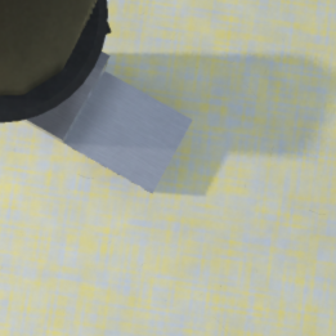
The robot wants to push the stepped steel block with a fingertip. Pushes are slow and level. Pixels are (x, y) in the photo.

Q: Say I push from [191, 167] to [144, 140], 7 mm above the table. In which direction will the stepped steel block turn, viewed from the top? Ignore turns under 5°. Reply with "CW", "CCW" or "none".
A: none

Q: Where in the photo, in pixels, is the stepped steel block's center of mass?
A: [85, 105]

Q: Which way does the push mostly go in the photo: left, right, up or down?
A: left
